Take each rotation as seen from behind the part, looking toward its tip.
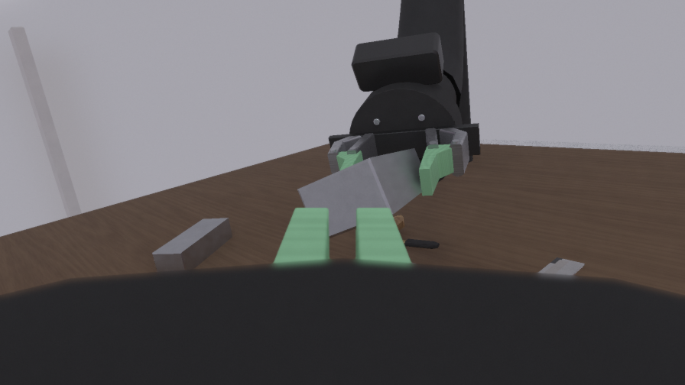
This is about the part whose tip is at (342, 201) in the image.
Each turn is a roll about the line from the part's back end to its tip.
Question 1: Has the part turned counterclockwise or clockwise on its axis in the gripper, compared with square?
clockwise
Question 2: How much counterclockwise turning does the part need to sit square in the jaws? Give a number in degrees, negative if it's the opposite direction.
19
